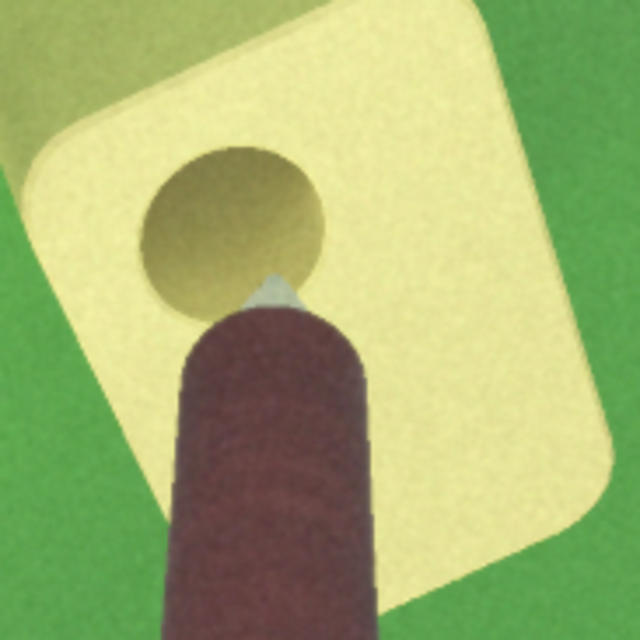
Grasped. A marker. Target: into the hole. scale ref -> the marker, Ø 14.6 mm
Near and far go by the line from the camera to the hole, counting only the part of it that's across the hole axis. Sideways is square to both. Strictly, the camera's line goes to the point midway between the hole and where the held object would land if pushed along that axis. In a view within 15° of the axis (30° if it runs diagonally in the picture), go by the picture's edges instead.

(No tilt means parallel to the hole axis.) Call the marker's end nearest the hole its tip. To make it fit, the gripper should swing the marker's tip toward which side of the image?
Left
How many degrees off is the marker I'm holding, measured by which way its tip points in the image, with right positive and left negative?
13°
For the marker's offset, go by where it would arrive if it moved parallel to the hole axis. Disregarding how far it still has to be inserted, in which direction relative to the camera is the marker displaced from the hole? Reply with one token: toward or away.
toward
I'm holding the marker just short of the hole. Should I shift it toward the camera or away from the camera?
I should shift it away from the camera.
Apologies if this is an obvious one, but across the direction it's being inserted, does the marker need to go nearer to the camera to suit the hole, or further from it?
further
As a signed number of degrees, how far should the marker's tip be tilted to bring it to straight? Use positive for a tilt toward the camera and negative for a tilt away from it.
+6°
